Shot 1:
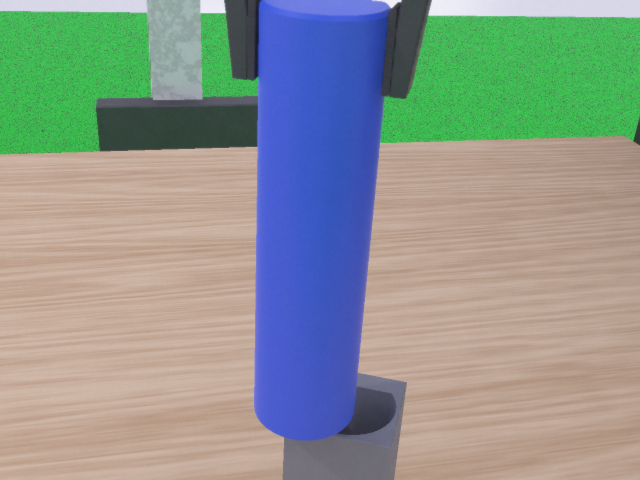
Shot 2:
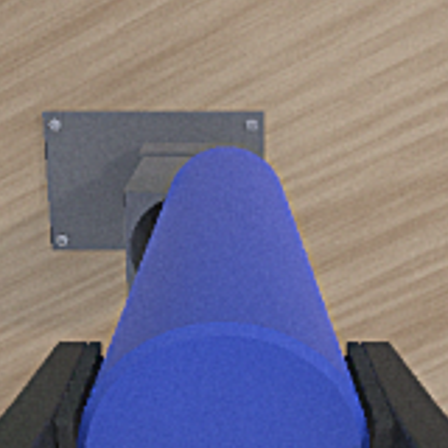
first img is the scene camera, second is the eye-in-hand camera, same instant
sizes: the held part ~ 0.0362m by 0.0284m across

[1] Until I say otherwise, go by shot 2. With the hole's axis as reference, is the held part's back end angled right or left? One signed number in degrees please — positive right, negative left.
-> 0
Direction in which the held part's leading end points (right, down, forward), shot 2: [0.01, -0.25, 0.97]
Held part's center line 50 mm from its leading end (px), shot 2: (225, 249)
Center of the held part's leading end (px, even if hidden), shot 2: (226, 204)
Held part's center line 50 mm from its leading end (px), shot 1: (310, 290)
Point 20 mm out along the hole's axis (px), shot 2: (182, 270)
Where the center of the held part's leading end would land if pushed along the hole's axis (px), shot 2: (226, 198)

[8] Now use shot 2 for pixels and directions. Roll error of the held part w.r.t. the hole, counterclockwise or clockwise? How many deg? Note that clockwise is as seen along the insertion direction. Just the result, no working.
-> 0°

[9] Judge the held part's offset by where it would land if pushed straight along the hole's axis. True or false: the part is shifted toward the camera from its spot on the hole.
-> True

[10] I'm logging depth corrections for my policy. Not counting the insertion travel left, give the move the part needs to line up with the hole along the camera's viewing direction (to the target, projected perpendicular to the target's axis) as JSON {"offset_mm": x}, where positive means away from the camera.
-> {"offset_mm": 18.8}

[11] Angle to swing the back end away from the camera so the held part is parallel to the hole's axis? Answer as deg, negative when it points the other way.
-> 1
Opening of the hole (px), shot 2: (185, 250)
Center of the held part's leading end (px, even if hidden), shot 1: (304, 407)
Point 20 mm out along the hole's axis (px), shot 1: (352, 359)
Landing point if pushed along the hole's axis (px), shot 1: (303, 424)
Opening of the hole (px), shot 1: (348, 402)

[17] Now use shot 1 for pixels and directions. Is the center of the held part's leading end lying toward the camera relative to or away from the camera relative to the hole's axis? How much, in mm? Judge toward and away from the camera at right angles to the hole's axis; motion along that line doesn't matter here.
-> Toward, 14.7 mm

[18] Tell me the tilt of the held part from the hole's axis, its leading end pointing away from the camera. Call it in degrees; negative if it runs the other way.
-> 1
